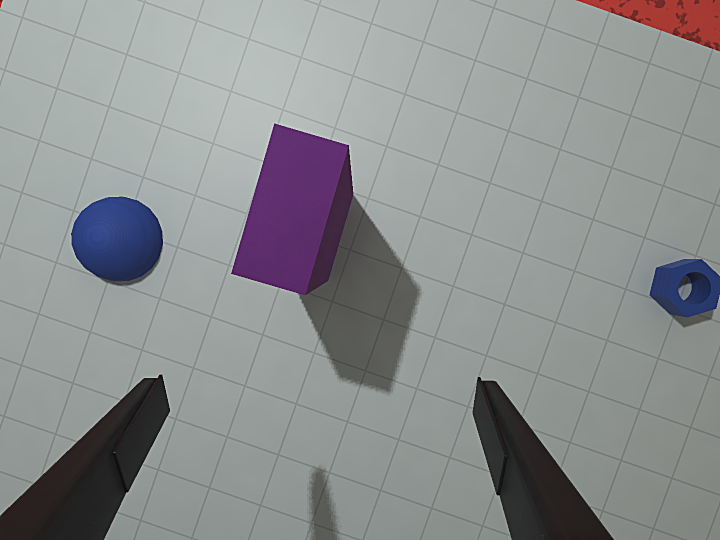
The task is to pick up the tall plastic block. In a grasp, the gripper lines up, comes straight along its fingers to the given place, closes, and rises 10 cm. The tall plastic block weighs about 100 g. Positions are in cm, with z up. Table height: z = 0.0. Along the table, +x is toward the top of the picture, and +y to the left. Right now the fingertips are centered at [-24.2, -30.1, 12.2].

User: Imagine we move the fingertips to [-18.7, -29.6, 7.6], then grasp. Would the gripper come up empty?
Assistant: No.
